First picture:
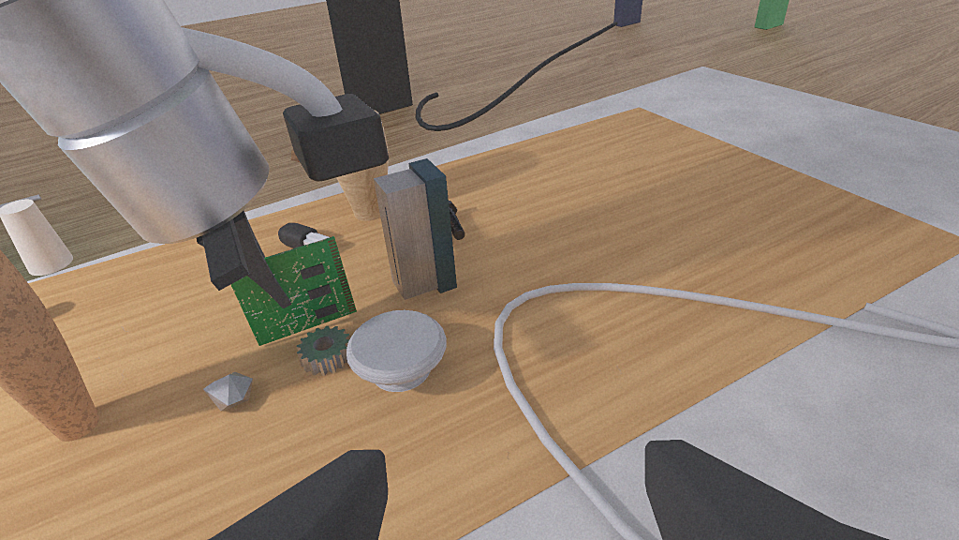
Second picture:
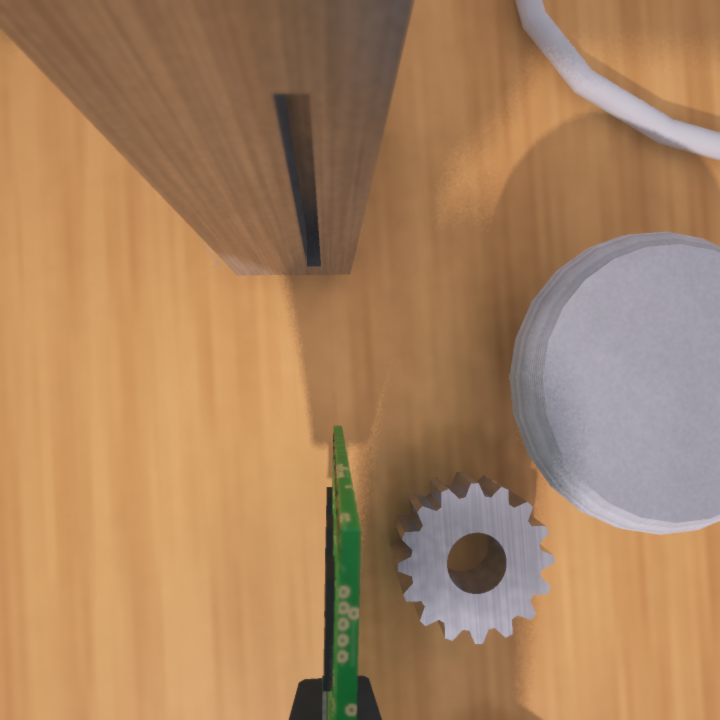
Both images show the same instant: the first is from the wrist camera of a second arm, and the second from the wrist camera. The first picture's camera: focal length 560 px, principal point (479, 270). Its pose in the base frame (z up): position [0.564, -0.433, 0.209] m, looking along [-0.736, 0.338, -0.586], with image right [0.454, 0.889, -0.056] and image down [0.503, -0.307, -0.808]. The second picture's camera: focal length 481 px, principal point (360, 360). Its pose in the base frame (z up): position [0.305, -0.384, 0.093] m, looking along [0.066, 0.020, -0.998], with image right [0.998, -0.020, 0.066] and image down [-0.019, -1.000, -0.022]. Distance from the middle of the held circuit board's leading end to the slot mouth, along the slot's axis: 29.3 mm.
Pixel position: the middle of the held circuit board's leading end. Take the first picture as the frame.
(346, 275)

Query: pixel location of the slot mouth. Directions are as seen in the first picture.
(392, 247)

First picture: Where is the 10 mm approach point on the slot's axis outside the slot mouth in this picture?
(375, 252)

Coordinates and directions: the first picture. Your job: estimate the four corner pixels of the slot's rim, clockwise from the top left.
(384, 206), (386, 208), (399, 285), (398, 283)

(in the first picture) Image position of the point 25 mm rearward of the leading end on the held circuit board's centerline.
(300, 290)

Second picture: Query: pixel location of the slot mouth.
(307, 219)

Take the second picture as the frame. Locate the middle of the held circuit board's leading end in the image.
(341, 455)

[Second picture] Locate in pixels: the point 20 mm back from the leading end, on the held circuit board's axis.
(338, 606)

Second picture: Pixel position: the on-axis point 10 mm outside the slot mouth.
(309, 302)

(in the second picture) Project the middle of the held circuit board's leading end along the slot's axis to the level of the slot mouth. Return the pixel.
(337, 233)

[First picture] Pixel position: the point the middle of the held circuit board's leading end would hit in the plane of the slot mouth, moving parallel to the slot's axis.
(396, 259)

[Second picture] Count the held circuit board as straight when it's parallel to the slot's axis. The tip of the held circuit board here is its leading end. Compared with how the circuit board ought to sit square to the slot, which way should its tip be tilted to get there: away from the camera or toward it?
Away from the camera

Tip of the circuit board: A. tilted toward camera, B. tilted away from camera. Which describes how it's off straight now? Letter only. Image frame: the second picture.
A

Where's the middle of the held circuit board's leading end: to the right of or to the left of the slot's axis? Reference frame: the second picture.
Right

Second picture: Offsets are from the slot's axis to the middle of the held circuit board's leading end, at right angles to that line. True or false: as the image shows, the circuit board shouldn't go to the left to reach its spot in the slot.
False

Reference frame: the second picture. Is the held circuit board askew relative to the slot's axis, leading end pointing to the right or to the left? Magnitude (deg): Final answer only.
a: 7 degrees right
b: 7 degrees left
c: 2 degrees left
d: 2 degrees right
d

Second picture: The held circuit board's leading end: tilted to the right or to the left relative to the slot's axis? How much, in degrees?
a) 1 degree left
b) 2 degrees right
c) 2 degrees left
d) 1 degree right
b

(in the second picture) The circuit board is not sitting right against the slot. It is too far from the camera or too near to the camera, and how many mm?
Too far from the camera, by 6 mm.

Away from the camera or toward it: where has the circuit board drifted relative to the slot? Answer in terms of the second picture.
Away from it

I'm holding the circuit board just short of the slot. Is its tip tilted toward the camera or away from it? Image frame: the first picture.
Toward the camera.
